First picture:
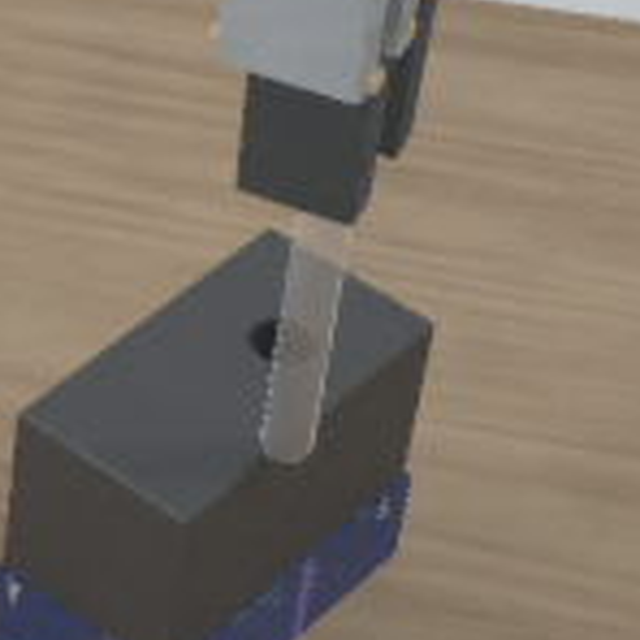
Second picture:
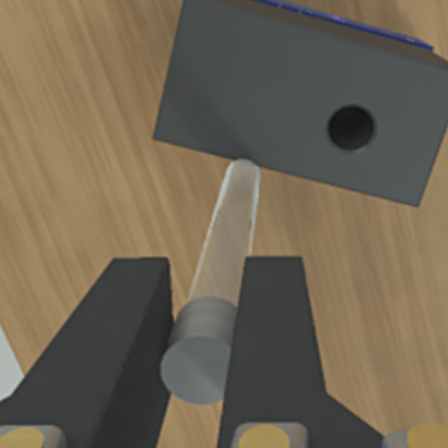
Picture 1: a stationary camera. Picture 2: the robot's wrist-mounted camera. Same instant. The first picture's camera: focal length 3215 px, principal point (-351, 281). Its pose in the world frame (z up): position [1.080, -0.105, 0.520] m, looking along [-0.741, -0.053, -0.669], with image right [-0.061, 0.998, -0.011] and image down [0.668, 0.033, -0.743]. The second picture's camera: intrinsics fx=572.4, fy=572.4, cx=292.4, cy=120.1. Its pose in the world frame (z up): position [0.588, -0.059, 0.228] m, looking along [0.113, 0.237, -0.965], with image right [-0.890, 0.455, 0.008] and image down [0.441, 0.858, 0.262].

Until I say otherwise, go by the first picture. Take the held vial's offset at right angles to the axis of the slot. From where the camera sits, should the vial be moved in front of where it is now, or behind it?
behind
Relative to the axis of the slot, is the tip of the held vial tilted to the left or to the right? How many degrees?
0°
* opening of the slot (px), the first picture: (283, 338)
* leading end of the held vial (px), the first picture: (285, 446)
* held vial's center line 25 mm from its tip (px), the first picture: (301, 353)
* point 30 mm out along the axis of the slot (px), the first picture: (302, 228)
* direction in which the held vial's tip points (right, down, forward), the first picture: [0.01, 0.74, 0.67]
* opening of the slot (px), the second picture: (351, 129)
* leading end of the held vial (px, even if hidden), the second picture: (243, 174)
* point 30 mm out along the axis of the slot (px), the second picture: (364, 164)
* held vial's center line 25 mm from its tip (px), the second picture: (235, 210)
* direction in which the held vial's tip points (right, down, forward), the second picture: [-0.01, -0.26, 0.97]
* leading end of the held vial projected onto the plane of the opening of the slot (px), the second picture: (244, 172)
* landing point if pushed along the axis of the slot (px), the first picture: (284, 454)
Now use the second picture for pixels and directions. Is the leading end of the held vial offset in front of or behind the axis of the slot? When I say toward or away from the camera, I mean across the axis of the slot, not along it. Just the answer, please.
behind
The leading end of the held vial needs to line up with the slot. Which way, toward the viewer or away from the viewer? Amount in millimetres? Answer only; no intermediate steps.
11.4 mm toward
